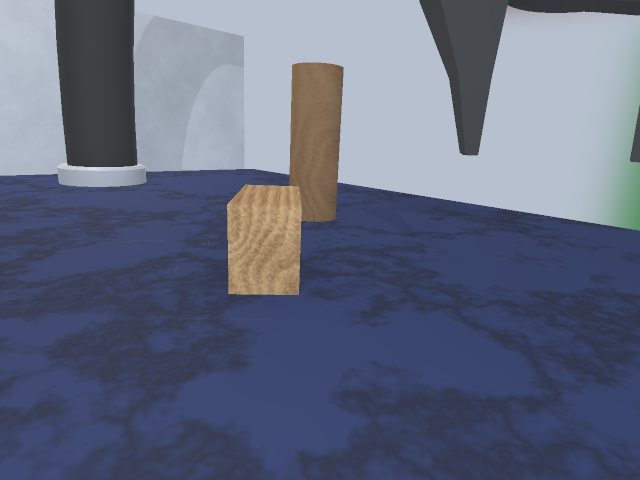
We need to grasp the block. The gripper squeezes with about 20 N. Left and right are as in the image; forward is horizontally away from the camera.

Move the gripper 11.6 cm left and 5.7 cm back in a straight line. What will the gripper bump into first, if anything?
Nothing
